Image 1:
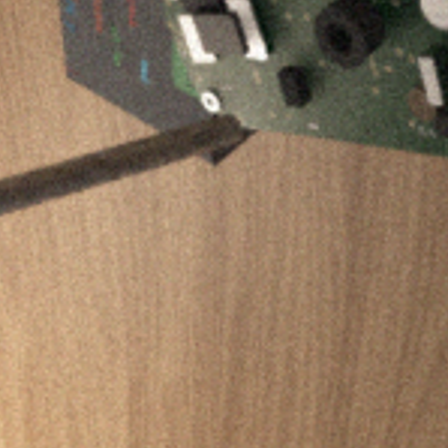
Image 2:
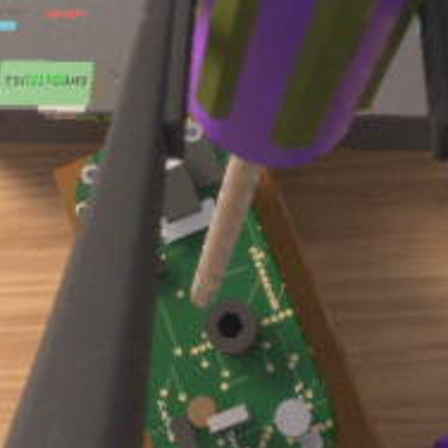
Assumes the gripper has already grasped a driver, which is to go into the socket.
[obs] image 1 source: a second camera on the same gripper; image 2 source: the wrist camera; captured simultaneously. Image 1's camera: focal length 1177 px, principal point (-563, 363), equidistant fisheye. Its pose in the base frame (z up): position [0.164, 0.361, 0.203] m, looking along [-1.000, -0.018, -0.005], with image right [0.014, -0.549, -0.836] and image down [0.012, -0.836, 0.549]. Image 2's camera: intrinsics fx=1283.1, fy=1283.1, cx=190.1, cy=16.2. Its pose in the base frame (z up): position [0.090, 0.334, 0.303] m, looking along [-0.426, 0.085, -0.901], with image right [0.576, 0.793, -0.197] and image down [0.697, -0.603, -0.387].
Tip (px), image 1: (233, 128)

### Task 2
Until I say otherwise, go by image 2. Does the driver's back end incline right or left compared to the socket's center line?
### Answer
Right

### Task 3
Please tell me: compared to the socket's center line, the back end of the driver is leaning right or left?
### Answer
Right
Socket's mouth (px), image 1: (339, 39)
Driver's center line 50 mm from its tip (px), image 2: (239, 183)
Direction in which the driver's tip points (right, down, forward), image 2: [-0.09, 0.48, 0.87]
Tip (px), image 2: (202, 296)
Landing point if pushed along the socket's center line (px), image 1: (339, 37)
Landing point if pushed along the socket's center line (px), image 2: (232, 325)
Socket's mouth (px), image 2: (230, 325)
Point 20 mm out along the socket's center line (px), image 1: (268, 100)

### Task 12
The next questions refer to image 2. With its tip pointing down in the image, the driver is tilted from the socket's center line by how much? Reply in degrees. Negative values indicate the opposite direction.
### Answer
+6
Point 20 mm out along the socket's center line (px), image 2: (210, 306)
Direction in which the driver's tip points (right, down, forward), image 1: [0.95, -0.28, 0.09]

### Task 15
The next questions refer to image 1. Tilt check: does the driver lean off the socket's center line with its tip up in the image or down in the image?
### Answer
Down

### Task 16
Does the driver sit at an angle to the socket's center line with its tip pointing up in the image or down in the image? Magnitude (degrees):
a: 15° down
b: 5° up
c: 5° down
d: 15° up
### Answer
a
